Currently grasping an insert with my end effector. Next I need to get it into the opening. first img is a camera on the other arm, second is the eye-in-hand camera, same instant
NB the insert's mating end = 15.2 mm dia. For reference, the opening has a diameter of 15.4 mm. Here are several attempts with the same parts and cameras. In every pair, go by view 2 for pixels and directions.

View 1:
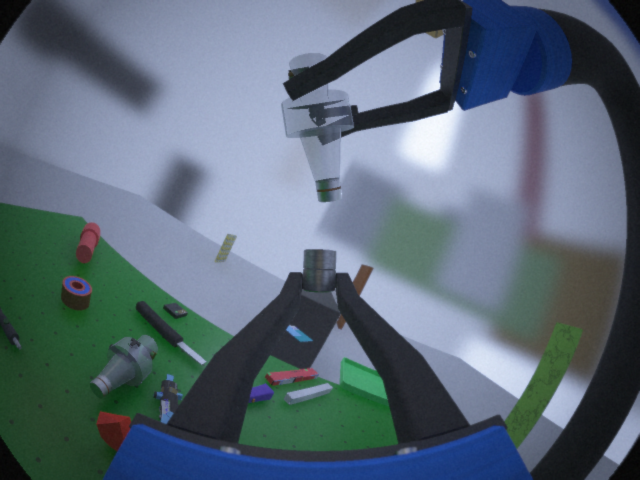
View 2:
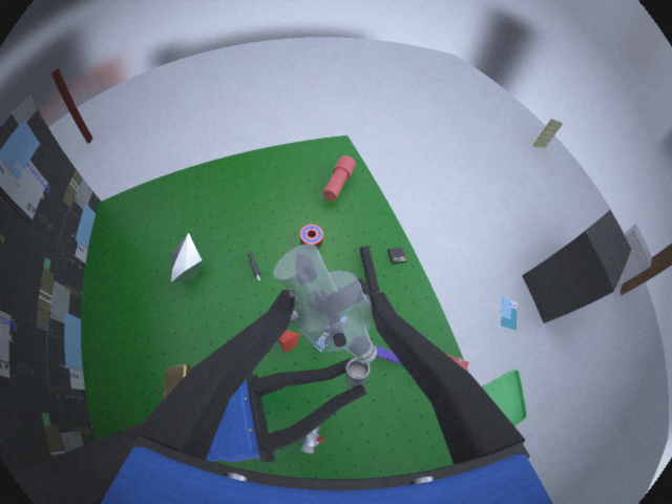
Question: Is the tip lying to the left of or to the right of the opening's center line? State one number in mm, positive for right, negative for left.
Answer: 3.9
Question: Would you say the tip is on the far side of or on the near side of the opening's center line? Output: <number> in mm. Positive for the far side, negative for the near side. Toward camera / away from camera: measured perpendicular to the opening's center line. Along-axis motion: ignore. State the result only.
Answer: -3.2

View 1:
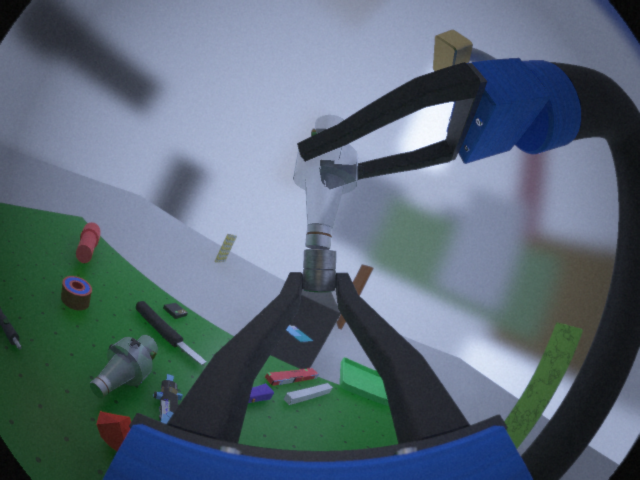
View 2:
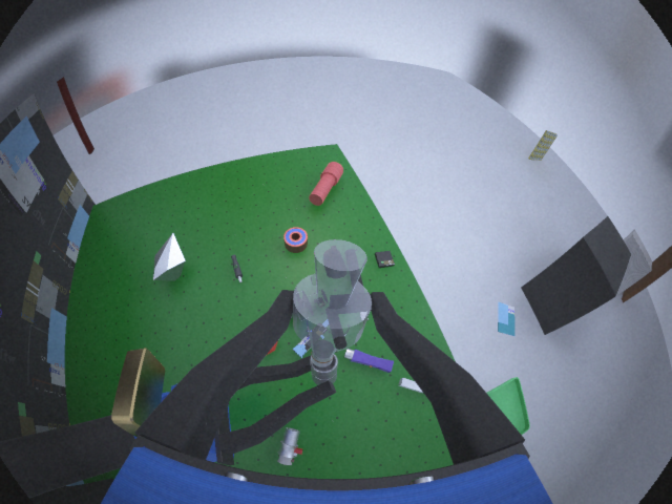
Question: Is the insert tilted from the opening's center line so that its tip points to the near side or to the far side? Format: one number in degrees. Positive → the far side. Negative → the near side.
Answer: 2
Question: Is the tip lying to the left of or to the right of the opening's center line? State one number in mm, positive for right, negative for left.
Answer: -1.5
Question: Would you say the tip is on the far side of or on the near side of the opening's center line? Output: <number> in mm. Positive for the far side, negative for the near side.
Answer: 1.3

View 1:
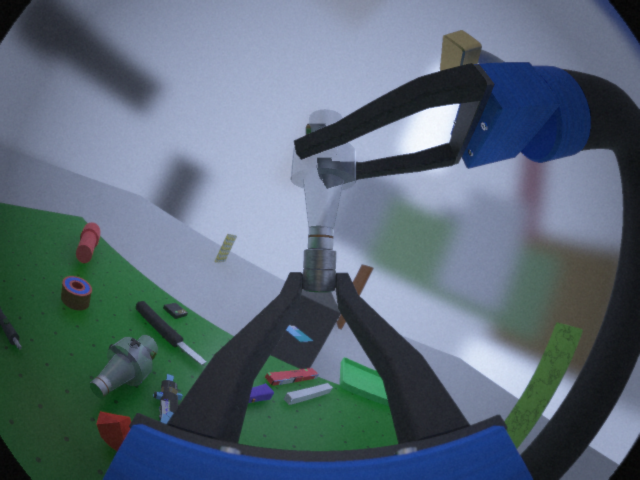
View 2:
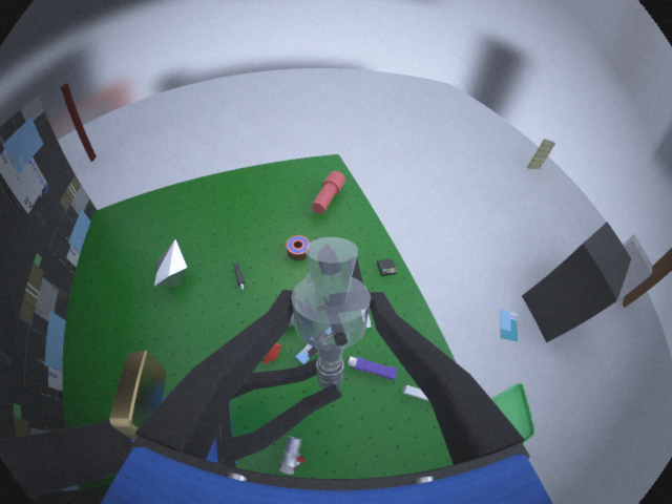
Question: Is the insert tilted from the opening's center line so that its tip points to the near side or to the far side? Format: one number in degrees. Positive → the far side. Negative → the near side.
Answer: 0
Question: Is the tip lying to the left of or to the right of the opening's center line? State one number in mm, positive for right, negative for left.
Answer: 0.0
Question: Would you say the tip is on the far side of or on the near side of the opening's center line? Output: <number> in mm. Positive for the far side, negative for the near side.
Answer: 0.0

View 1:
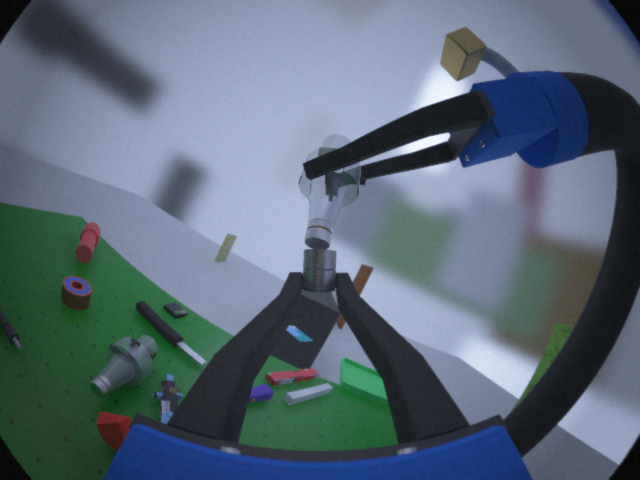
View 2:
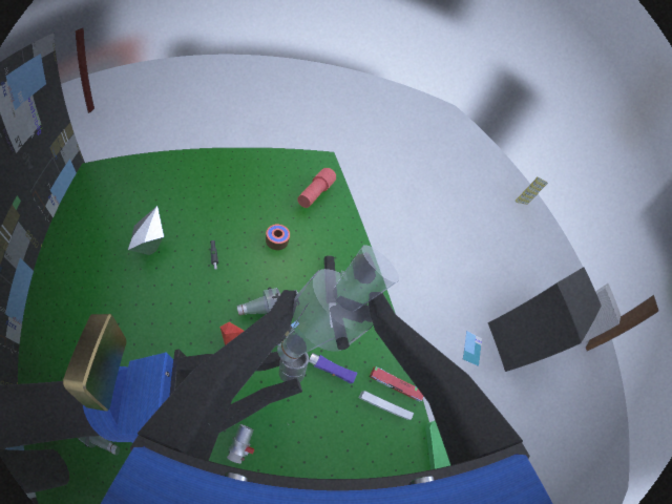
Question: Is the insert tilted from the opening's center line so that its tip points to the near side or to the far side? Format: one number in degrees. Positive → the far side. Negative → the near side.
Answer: 0
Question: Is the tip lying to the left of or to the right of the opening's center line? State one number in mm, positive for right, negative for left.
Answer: -5.6
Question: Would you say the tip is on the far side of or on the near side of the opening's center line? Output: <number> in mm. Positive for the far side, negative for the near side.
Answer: 0.2
